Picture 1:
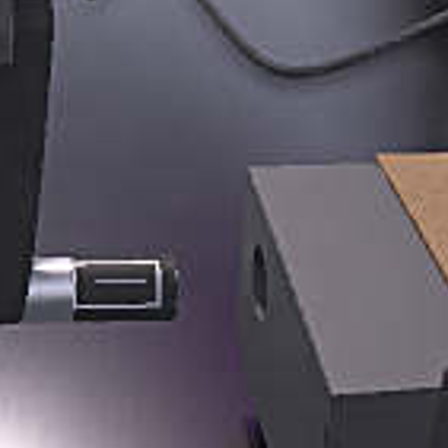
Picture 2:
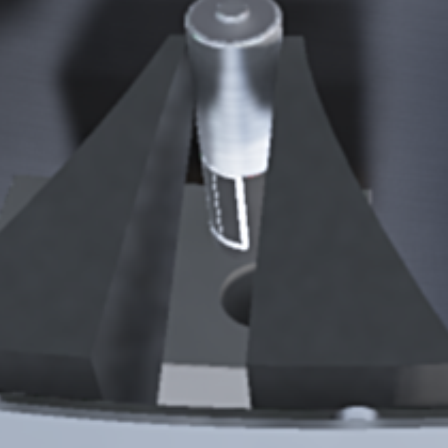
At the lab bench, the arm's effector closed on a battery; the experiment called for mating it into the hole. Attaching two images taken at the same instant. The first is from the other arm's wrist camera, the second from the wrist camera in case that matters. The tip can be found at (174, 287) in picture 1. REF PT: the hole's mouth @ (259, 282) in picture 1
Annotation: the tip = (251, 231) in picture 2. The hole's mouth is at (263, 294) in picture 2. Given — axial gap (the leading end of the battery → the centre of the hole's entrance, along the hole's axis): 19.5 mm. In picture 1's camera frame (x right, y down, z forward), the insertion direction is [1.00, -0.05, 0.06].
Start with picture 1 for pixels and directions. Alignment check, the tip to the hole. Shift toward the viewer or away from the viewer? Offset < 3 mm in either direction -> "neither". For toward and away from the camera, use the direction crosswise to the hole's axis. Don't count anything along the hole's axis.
neither

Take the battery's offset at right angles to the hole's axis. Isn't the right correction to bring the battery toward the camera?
No

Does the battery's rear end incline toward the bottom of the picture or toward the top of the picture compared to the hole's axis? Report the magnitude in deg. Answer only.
Up, 1°
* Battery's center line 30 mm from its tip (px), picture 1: (39, 290)
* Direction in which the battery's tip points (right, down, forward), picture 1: [1.00, -0.02, 0.08]
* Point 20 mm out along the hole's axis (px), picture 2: (257, 227)
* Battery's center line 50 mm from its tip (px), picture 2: (232, 15)
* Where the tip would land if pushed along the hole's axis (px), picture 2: (257, 296)
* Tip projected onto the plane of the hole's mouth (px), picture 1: (260, 283)
